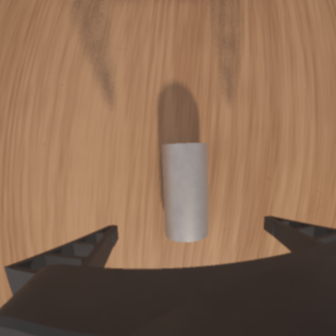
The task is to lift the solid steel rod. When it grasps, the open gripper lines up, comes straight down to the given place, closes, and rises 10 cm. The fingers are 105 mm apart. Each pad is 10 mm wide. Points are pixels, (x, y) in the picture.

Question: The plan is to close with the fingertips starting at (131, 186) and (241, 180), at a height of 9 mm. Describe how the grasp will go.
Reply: It's held firmly, and lifts cleanly.
